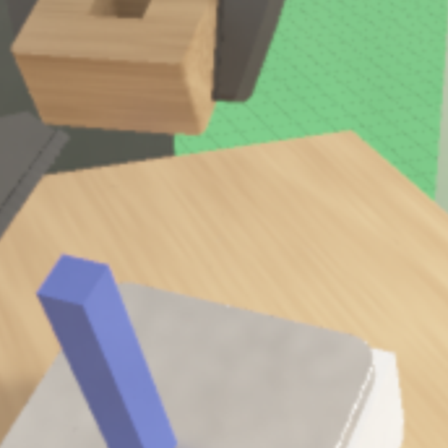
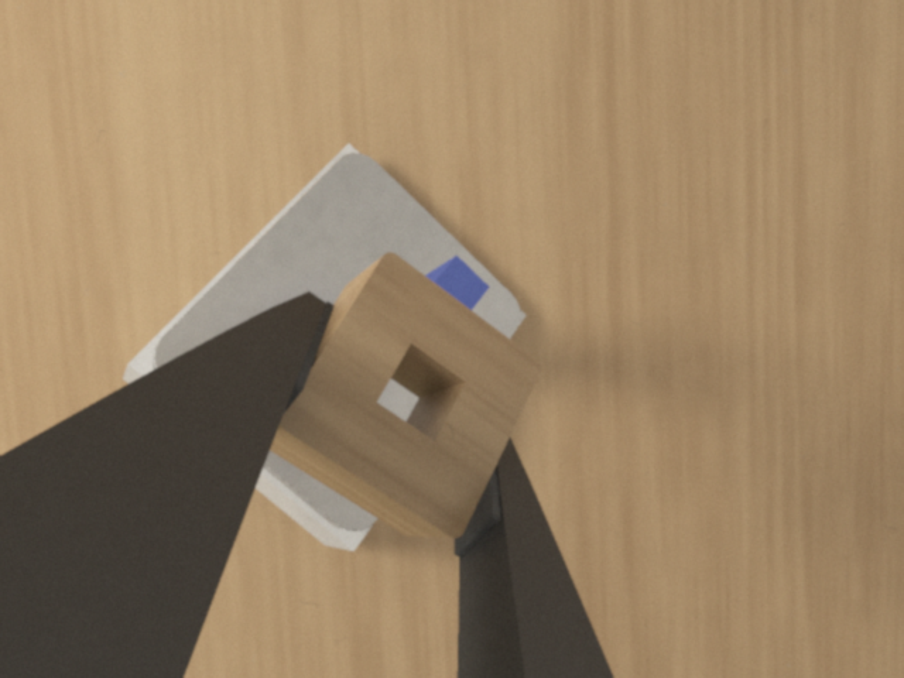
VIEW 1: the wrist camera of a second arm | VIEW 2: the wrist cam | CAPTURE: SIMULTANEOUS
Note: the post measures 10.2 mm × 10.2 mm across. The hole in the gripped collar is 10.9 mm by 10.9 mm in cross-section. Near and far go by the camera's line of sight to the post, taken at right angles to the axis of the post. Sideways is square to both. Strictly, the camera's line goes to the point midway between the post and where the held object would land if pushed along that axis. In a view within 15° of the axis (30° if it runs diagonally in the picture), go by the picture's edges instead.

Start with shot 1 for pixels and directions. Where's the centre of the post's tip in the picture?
(72, 278)
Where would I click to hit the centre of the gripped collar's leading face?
(148, 70)
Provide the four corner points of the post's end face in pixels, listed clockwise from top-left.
(62, 253), (108, 264), (82, 305), (35, 293)
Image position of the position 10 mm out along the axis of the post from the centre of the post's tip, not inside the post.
(57, 243)
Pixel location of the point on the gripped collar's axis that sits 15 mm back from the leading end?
(128, 11)
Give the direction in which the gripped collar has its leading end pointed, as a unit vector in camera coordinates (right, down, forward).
[0.11, 0.63, 0.77]
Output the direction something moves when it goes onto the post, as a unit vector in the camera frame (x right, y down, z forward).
[0.09, 0.66, 0.75]
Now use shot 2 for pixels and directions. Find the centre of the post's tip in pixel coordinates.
(460, 287)
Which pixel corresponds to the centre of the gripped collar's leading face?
(379, 406)
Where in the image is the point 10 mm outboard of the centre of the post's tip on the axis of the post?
(481, 275)
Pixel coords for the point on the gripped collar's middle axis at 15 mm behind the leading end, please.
(414, 394)
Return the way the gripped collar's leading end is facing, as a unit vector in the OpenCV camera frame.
[-0.45, 0.21, 0.87]
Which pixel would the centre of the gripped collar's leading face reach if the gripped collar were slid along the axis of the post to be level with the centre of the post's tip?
(345, 416)
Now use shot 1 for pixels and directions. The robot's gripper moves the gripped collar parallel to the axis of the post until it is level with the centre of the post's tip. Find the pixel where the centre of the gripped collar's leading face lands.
(169, 143)
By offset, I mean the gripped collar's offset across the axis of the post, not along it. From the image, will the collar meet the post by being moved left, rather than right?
Yes
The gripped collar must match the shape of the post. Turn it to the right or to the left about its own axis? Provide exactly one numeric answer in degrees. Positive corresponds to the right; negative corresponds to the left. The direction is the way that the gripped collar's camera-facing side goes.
-8
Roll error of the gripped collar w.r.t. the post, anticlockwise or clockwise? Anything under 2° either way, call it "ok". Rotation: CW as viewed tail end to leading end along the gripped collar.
anticlockwise
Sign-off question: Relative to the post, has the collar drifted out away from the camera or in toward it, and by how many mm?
Out away from the camera, 27.7 mm
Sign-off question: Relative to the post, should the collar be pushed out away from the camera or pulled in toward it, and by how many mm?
In toward the camera, 27.7 mm
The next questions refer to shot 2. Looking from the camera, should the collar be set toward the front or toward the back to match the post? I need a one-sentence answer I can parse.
It should be set toward the back.
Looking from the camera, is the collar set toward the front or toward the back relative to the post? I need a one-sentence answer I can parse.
It is set toward the front.
